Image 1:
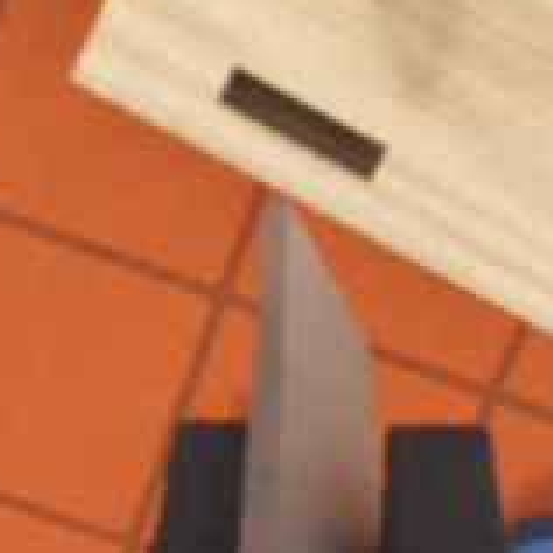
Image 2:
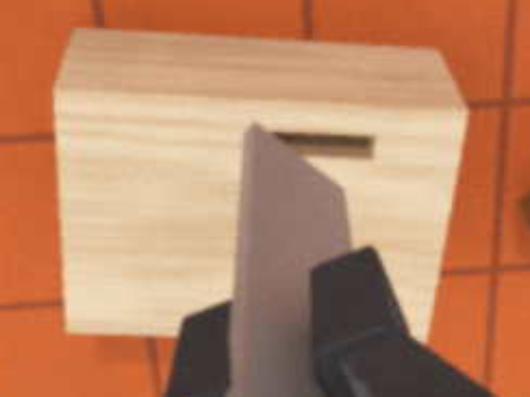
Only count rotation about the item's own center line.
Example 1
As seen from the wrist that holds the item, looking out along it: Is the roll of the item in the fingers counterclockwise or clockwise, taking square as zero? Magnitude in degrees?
28 degrees counterclockwise
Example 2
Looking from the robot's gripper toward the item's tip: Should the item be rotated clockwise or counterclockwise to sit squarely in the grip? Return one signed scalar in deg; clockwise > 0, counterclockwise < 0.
+28
